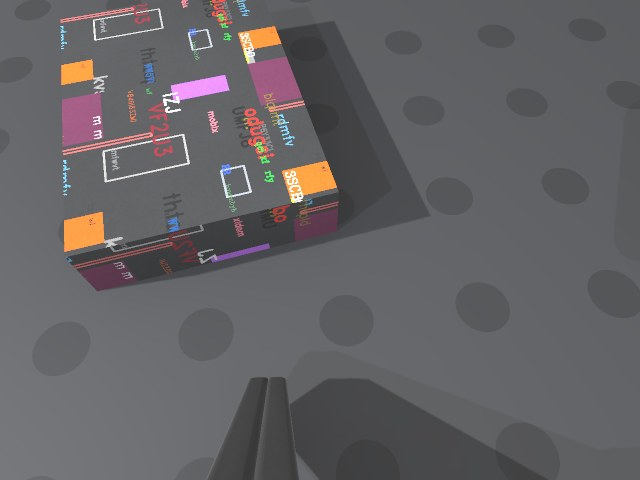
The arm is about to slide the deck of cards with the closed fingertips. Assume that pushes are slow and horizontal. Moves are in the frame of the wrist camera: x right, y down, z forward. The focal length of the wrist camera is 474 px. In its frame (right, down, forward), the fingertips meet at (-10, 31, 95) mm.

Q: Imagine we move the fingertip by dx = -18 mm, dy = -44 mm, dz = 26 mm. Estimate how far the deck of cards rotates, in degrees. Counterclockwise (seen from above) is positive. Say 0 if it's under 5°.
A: 0

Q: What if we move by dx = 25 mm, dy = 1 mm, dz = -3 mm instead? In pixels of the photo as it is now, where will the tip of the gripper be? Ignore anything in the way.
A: (396, 407)
